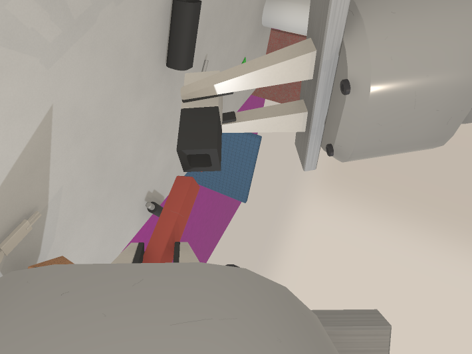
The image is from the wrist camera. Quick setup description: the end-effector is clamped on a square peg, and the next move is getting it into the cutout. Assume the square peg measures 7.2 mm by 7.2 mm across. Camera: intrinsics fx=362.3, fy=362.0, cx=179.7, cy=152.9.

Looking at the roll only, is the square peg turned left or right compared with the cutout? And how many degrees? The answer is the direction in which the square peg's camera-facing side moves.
Left, 15°

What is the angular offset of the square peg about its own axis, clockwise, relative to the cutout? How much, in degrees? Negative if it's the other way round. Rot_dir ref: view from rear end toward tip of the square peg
-15

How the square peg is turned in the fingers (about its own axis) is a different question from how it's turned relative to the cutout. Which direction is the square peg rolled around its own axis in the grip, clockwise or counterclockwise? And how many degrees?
Counterclockwise, 25°

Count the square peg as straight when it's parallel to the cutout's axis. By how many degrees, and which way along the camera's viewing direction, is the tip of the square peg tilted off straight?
3° toward the camera

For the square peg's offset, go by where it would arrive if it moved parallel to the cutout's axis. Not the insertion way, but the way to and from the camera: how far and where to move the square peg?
7.0 mm closer to the camera

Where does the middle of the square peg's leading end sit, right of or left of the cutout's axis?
Left

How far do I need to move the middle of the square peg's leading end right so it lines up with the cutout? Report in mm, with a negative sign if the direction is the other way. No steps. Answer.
3.3

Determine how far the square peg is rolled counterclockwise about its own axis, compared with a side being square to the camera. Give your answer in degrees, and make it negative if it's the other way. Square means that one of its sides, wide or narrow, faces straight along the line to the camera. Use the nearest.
35

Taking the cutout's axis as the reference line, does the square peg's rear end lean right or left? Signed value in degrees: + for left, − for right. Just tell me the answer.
15

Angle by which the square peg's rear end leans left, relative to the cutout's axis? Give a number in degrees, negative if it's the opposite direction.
15
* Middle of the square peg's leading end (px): (188, 181)
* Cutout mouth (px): (199, 160)
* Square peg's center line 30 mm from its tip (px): (157, 258)
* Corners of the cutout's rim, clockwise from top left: (186, 154), (209, 153), (212, 166), (189, 167)
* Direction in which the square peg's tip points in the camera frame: [0.34, -0.79, 0.50]
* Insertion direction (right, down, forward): [0.09, -0.82, 0.57]
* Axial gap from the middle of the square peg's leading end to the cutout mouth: 4.5 mm
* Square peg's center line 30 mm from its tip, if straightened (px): (181, 262)
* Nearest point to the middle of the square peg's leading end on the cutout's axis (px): (198, 171)
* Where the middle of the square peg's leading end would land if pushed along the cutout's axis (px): (189, 170)
